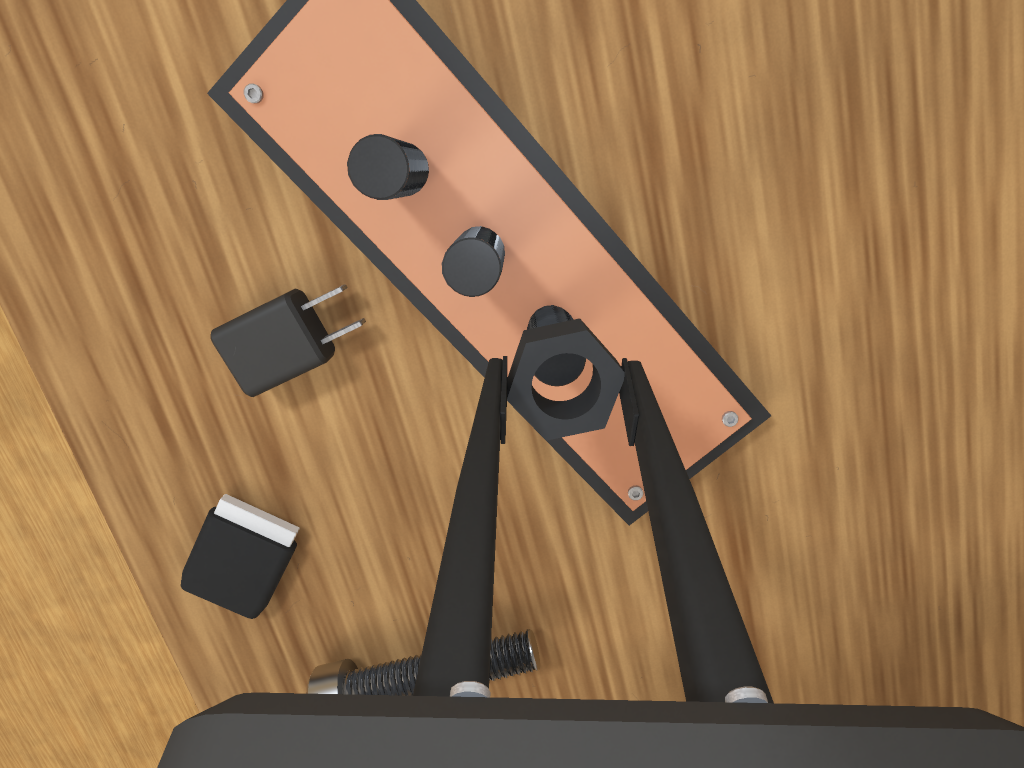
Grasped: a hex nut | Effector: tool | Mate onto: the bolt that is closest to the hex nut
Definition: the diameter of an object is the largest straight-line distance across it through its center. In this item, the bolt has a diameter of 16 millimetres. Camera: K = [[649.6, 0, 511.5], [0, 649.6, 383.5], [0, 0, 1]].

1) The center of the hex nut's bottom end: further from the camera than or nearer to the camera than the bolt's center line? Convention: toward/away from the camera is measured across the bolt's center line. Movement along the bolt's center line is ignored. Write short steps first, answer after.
Leading end at (560, 370), bolt at (557, 359)
Gap along the axis ≈ 5.9 mm
Pushed straight on, it lands at (559, 364)
Its miss has a component of 4.9 px further from the camera
Scale that way ≈ 3.54 px/mm
Offset = 4.9 / 3.54 = 1.4 mm
Answer: further

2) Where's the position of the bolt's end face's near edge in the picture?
(552, 334)

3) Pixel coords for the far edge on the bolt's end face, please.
(562, 384)

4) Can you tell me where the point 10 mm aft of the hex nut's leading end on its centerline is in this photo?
(564, 382)

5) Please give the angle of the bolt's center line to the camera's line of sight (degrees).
16°
